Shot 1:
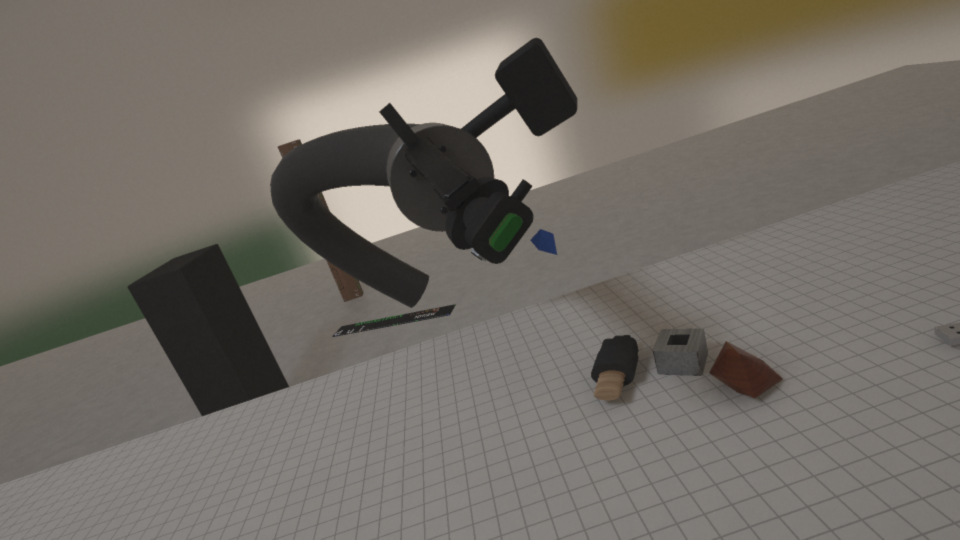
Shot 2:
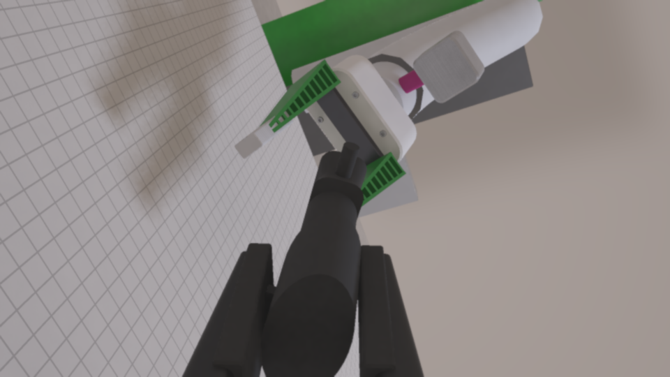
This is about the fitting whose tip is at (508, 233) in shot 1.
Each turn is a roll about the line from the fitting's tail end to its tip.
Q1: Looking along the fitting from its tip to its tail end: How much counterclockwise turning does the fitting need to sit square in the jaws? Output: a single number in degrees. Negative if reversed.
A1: -14.6

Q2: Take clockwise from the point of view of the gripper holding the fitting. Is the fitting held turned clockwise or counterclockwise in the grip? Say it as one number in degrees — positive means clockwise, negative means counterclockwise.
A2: 14.6

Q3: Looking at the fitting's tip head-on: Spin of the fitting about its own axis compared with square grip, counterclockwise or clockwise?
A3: counterclockwise

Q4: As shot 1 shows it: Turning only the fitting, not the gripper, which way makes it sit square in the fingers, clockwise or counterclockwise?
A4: clockwise

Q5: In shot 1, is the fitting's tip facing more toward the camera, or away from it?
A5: toward
